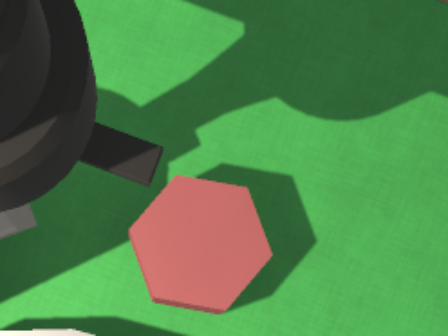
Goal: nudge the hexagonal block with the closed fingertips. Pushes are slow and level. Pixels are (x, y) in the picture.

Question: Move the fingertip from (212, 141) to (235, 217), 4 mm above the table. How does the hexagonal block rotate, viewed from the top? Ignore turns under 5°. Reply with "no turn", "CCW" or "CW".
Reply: CW
